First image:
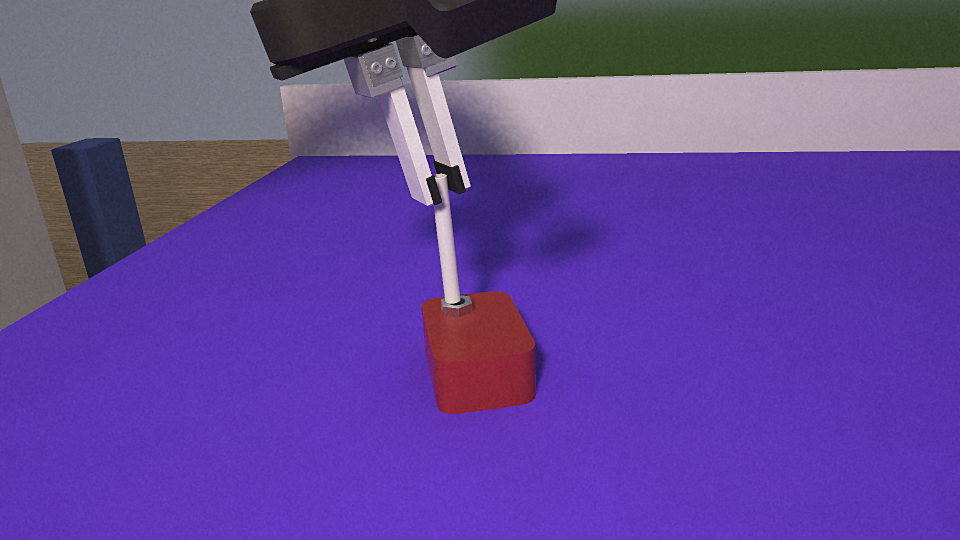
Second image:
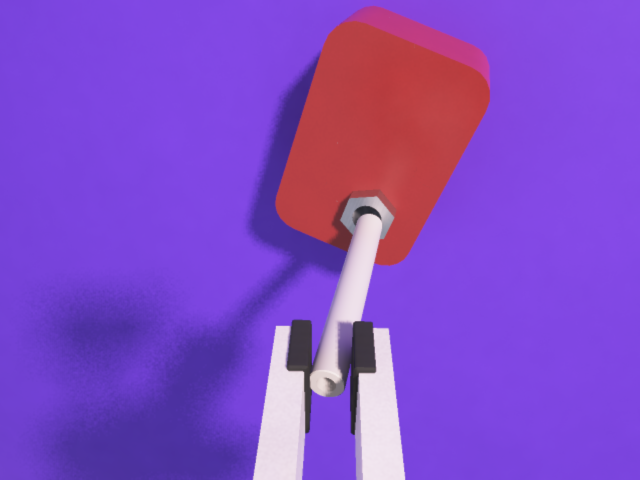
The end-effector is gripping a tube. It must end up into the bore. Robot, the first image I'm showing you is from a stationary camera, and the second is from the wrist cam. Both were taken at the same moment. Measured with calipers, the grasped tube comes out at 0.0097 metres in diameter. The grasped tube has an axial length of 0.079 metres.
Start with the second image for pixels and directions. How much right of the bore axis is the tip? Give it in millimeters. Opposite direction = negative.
+1.8

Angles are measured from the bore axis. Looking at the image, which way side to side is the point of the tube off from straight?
Left

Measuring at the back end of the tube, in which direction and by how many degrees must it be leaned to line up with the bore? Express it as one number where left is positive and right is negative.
+3°

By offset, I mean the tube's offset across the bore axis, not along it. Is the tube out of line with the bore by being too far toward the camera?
No
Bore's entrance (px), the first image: [456, 301]
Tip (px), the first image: [452, 299]
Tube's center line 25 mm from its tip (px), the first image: [448, 263]
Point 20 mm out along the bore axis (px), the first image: [454, 271]
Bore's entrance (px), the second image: [366, 219]
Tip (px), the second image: [369, 225]
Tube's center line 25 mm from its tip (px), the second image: [359, 262]
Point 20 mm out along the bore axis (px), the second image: [355, 247]
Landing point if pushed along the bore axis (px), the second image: [369, 224]
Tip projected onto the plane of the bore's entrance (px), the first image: [452, 300]

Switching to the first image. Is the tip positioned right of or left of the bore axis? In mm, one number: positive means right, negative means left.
-2.1
